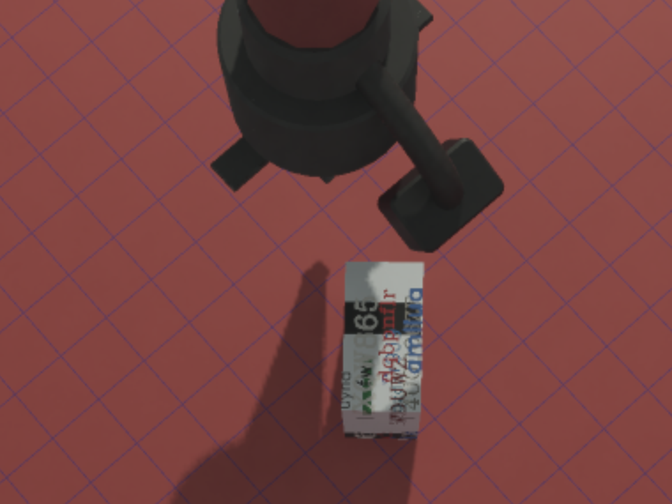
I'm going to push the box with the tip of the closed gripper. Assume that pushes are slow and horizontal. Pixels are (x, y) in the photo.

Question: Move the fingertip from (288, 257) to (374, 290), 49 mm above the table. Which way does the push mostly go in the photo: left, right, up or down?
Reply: right

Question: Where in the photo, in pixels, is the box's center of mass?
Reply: (382, 353)

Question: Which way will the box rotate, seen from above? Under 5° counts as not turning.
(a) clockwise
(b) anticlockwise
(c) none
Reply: a
